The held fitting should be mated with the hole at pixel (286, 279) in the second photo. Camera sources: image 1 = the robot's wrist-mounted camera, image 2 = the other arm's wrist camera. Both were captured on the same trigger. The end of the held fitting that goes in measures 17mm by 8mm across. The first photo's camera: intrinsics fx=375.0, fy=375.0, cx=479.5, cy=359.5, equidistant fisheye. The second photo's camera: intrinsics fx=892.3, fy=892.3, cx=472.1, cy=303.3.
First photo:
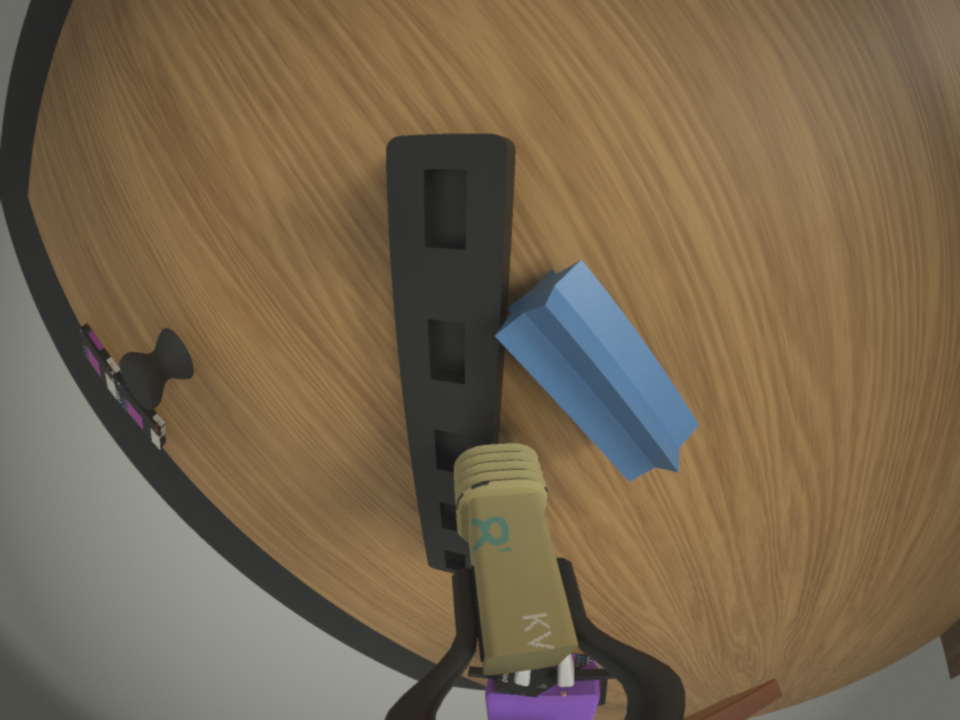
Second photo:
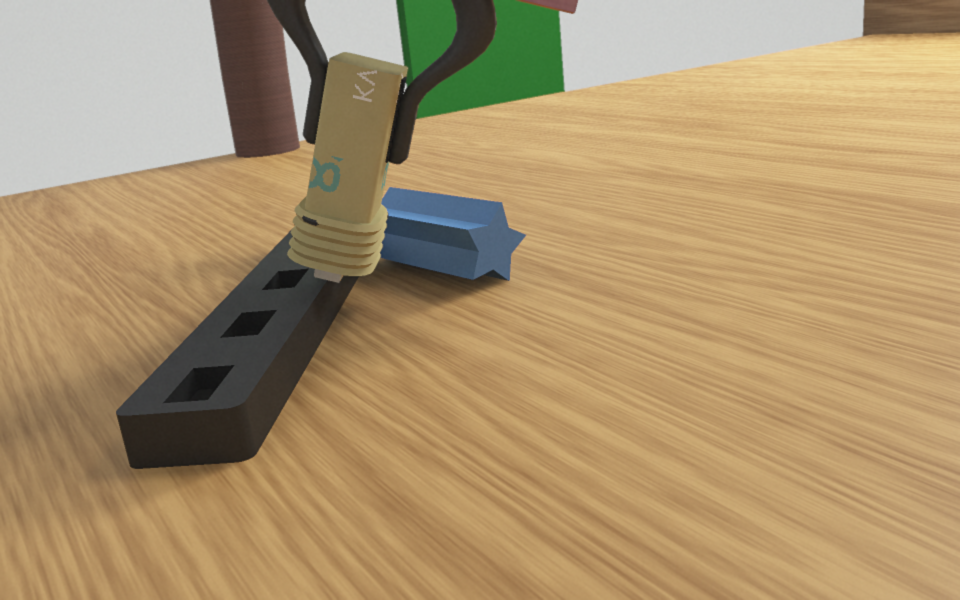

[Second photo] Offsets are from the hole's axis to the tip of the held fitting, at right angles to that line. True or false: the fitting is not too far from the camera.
True
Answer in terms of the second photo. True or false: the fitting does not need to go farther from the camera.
False
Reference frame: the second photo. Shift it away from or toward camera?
Away
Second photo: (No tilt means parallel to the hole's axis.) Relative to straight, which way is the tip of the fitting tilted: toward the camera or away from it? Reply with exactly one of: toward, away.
away
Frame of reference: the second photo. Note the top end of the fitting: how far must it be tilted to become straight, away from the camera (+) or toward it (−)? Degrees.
6°
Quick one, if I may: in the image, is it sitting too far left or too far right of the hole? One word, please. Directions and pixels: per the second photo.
right
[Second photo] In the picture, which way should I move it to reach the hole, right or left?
left
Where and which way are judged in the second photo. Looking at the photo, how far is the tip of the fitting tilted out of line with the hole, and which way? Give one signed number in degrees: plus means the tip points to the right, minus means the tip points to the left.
-18°
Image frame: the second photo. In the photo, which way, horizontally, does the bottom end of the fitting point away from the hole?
Left
